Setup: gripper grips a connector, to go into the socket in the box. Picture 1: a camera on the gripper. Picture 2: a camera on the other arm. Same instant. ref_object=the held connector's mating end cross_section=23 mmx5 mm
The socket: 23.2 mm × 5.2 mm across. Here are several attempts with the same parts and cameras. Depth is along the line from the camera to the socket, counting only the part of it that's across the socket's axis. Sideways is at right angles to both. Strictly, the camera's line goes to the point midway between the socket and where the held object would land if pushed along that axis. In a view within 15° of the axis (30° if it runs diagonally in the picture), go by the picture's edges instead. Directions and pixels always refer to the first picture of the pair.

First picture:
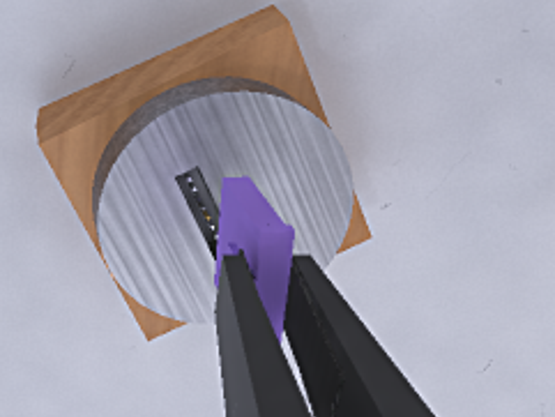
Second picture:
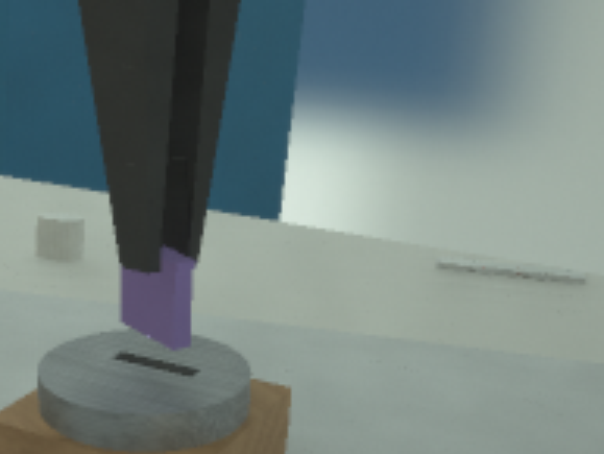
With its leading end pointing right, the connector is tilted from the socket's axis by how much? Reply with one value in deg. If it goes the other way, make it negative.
0
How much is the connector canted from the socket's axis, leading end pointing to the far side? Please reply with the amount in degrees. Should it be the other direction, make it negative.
0
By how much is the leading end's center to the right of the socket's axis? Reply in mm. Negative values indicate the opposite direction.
+2.4
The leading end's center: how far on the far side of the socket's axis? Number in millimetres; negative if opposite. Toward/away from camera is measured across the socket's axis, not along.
-0.7
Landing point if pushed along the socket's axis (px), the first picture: (216, 208)
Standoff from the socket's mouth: 9.0 mm

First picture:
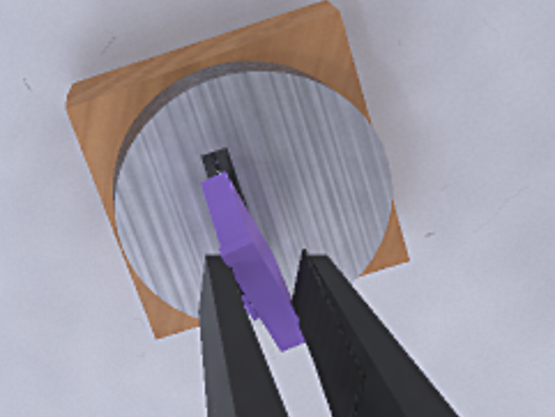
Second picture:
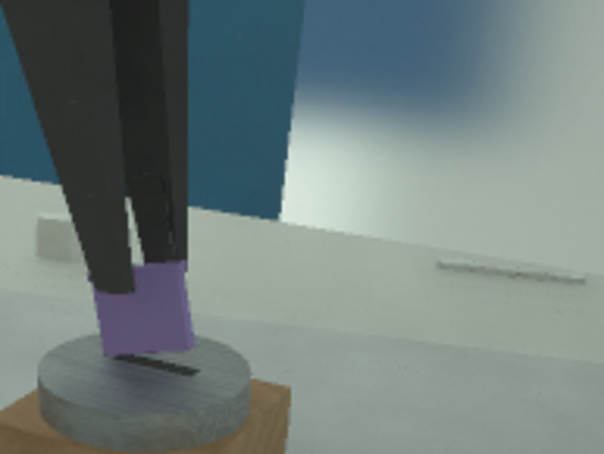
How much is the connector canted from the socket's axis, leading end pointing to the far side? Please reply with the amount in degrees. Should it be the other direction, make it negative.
-12
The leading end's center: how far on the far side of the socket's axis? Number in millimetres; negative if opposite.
+1.8
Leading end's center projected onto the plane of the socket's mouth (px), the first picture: (234, 212)
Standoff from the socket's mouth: 3.1 mm

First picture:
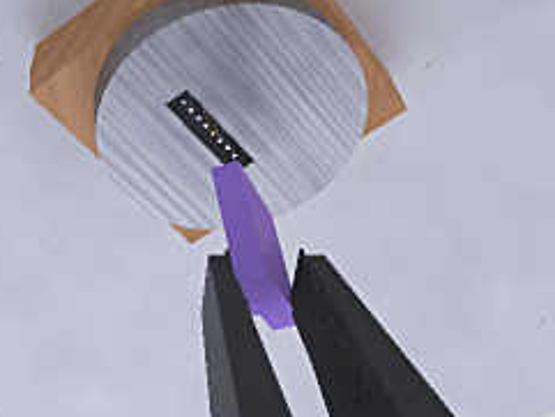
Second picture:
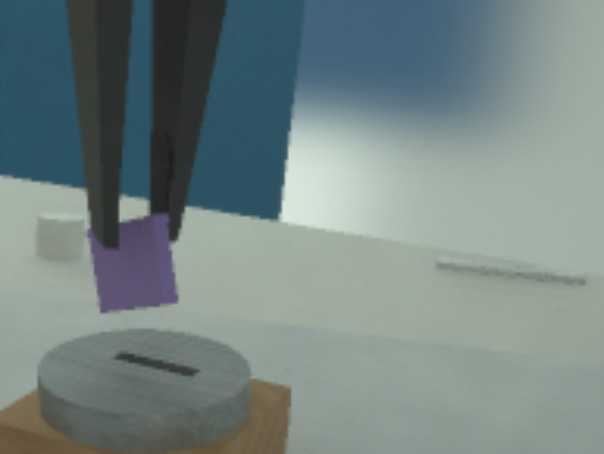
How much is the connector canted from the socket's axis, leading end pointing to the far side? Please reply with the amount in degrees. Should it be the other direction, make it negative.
-20
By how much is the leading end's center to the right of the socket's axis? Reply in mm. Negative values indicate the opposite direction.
+2.0
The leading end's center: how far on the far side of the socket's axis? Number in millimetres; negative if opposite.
+4.5
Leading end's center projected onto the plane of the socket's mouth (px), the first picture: (226, 147)
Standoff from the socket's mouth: 14.2 mm

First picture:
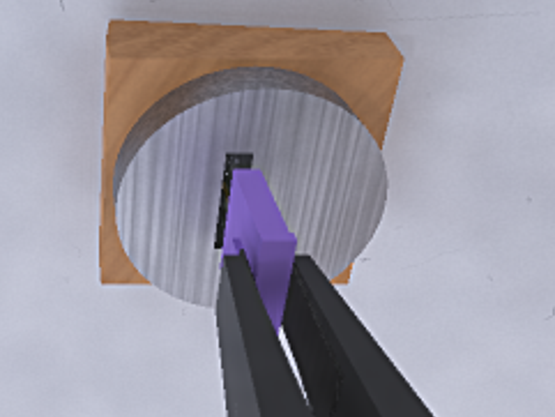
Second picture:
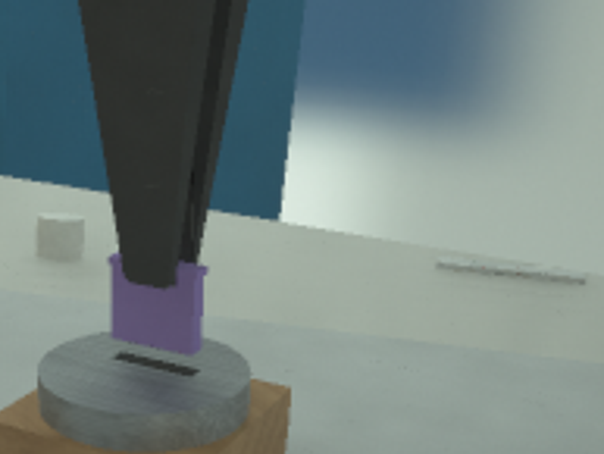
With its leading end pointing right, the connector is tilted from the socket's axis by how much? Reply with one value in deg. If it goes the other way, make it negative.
0
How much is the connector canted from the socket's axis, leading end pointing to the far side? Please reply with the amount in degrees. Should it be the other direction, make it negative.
0
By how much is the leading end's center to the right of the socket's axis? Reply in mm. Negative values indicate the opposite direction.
0.0
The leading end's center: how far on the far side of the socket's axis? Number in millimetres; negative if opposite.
0.0
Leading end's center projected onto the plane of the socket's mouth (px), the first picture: (232, 202)
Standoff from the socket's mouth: 5.4 mm

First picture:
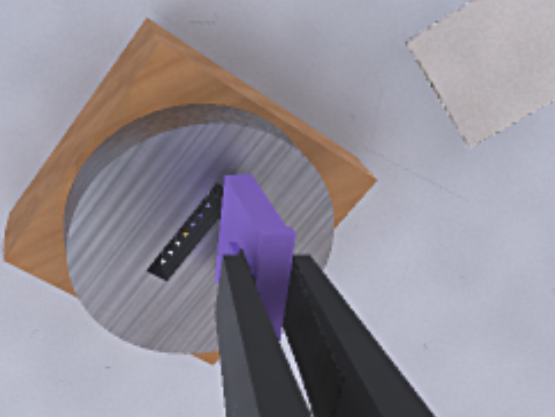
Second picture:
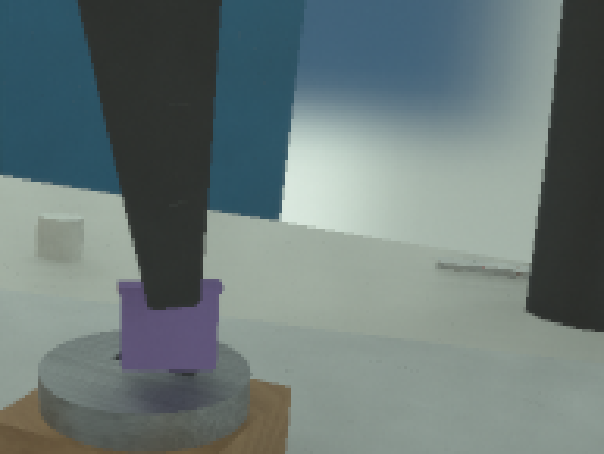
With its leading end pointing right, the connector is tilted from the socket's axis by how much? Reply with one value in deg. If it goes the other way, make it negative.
0
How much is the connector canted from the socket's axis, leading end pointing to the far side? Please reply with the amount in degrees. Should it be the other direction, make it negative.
0
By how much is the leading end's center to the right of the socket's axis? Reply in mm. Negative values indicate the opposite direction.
+7.7
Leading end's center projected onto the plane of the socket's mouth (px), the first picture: (228, 220)
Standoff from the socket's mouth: 2.2 mm
